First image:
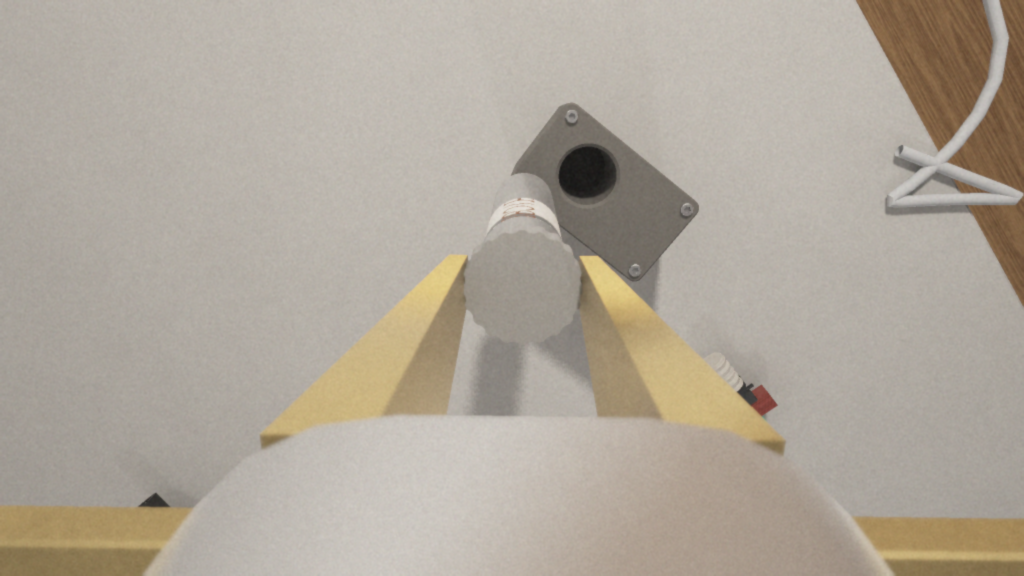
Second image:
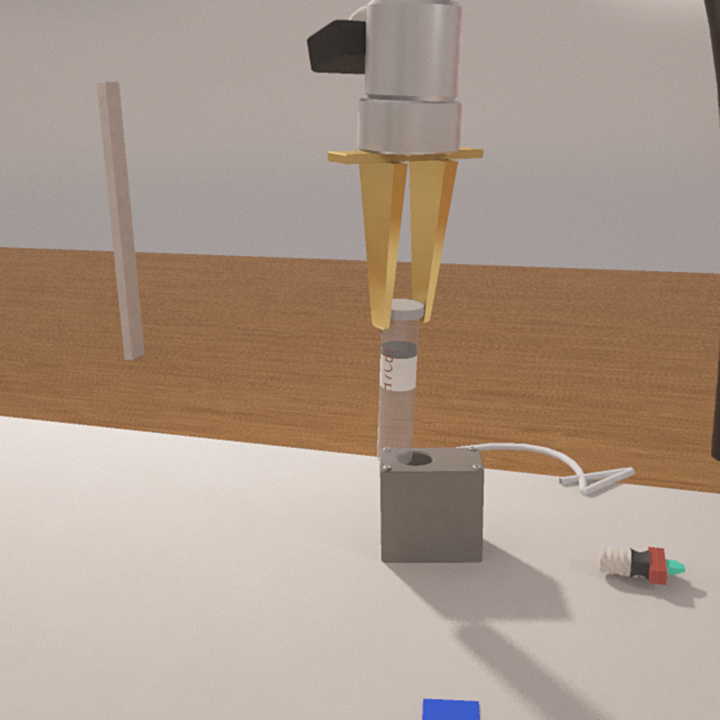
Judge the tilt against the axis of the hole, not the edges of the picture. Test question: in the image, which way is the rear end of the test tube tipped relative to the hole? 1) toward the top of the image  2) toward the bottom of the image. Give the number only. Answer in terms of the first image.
2
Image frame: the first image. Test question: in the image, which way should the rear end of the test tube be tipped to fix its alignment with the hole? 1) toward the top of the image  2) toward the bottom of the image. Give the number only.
1
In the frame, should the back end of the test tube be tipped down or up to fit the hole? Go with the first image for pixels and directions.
up
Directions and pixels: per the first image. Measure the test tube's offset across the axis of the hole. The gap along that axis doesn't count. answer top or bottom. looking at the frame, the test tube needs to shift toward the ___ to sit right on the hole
top
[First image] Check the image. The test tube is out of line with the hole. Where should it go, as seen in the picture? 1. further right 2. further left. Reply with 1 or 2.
1
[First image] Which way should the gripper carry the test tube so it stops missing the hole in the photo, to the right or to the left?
It should carry it to the right.
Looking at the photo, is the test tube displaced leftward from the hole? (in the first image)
Yes
